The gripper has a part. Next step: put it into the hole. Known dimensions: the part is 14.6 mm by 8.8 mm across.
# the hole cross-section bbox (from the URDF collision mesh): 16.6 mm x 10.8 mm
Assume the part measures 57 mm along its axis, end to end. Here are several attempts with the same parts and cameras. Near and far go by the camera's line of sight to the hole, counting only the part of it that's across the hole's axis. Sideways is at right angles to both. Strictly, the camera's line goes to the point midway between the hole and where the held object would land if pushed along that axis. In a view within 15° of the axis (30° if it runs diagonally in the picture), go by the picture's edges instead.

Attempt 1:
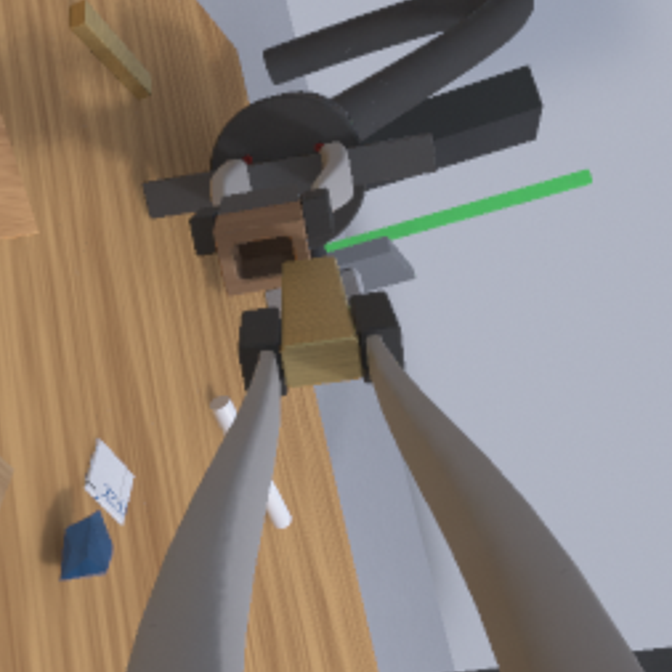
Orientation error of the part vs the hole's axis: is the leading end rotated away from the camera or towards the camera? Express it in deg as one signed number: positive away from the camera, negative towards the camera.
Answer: 6
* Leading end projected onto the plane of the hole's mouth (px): (309, 266)
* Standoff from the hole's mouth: 5.3 mm

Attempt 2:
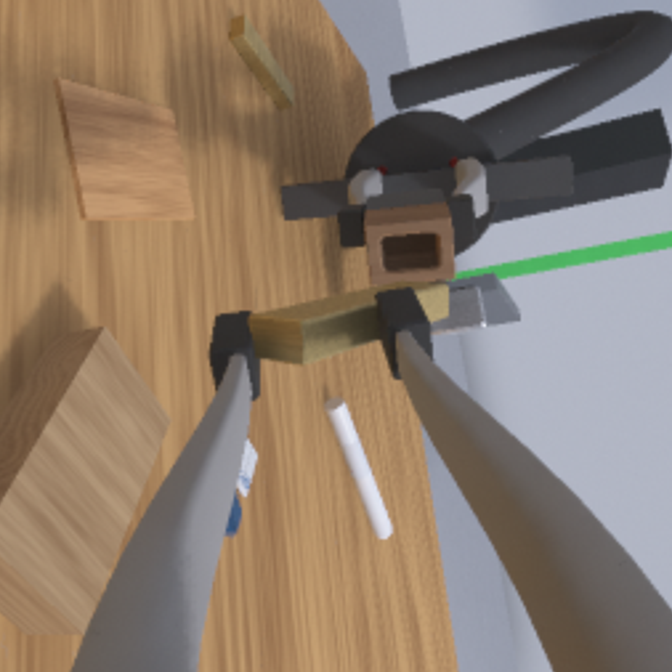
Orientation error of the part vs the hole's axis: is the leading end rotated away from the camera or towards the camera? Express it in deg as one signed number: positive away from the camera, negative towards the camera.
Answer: 16
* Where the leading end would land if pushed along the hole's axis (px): (419, 267)
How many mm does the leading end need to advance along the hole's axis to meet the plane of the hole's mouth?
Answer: Hard to tell at this size: probably 20 to 41 mm. A closer look would help.

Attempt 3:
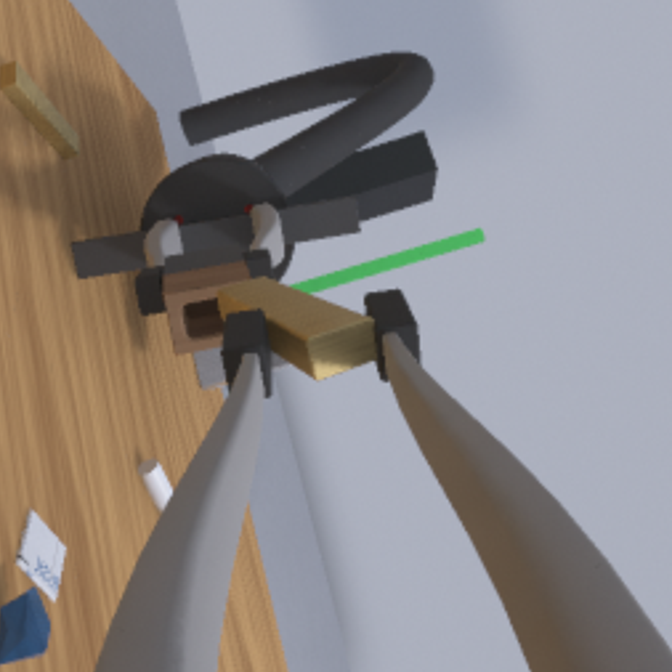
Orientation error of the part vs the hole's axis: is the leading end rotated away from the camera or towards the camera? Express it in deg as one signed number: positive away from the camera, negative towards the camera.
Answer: 6
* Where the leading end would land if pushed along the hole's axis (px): (240, 286)
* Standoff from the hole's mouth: 10.0 mm

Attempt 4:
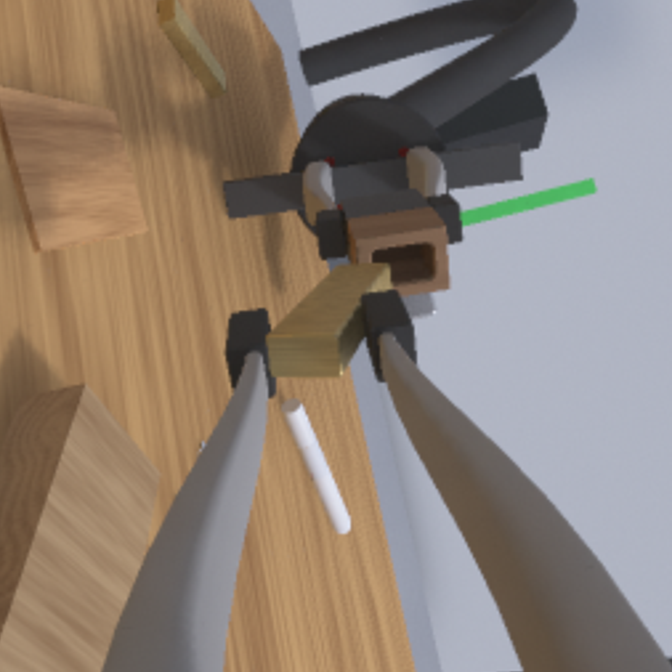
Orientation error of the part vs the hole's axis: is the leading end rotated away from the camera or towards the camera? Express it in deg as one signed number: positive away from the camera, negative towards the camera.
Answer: 15
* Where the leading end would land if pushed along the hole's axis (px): (362, 273)
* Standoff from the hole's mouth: 3.7 mm

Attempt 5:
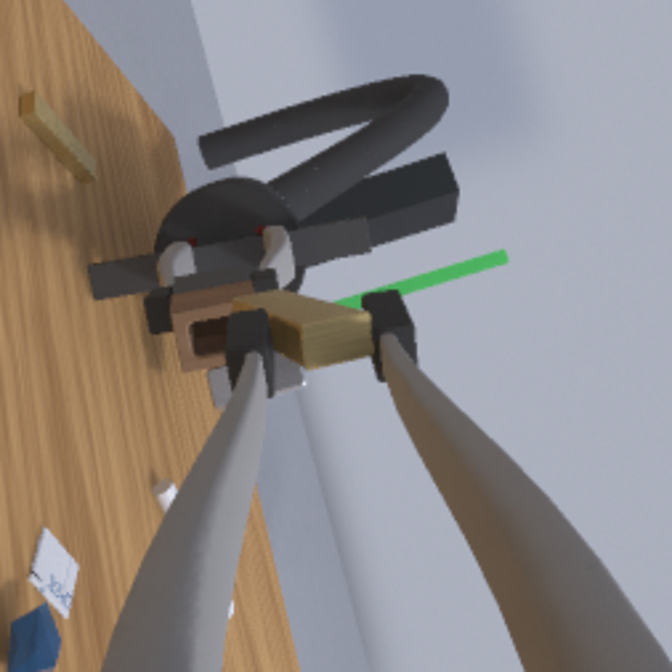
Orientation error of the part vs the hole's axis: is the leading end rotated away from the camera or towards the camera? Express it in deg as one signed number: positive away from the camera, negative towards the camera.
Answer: 10
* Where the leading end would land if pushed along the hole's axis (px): (255, 295)
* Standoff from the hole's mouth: 12.6 mm
